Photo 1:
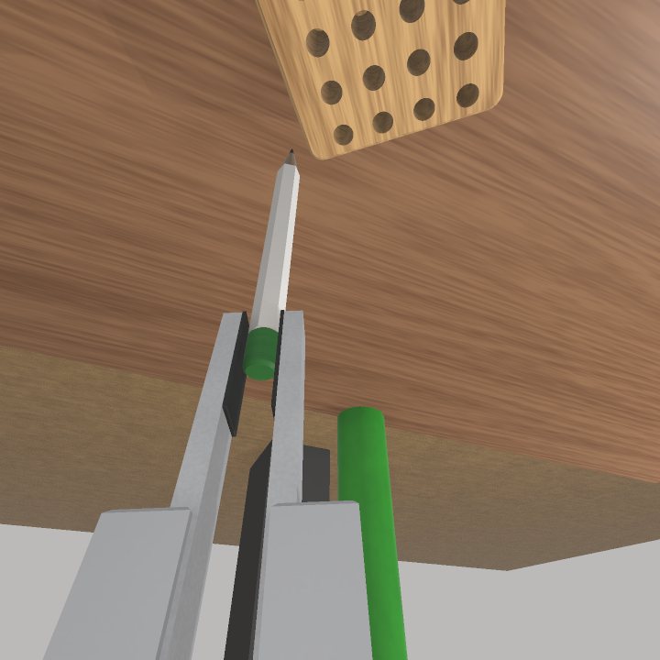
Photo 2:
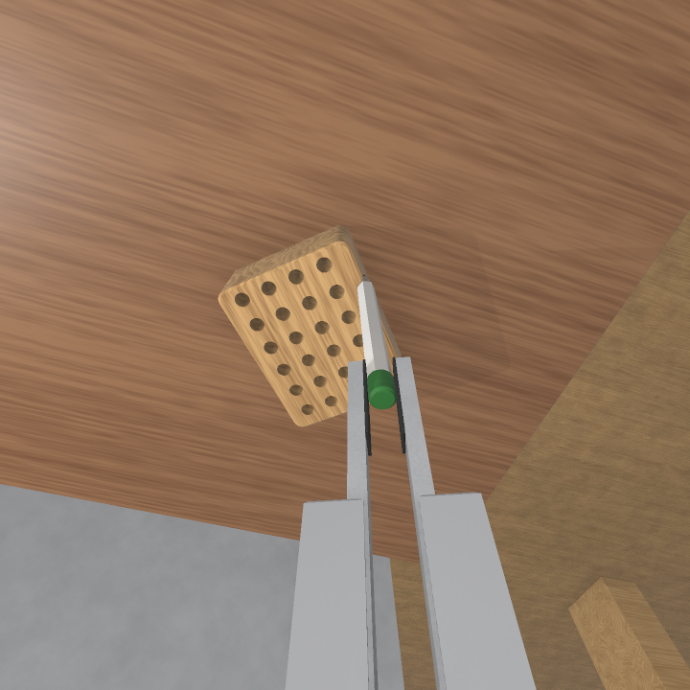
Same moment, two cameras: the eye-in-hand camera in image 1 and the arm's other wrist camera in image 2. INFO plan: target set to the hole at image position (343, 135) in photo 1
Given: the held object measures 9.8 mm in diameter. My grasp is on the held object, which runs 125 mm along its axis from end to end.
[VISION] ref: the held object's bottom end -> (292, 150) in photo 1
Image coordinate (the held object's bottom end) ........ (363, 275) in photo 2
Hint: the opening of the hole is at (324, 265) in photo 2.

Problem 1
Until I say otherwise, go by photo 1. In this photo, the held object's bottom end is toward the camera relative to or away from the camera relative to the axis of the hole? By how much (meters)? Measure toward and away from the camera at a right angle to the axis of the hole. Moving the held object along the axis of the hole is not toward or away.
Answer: 0.000 m
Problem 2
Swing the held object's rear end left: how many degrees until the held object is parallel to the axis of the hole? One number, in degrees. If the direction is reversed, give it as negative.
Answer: 0
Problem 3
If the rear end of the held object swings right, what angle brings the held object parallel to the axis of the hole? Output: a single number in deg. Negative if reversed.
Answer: 0
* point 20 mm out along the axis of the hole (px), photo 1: (344, 153)
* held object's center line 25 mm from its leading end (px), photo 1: (288, 177)
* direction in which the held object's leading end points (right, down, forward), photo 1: [0.01, -0.77, 0.64]
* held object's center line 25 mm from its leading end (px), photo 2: (366, 290)
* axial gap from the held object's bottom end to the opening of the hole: 0.021 m
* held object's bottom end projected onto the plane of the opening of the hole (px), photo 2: (362, 264)
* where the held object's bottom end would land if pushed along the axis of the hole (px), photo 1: (294, 130)
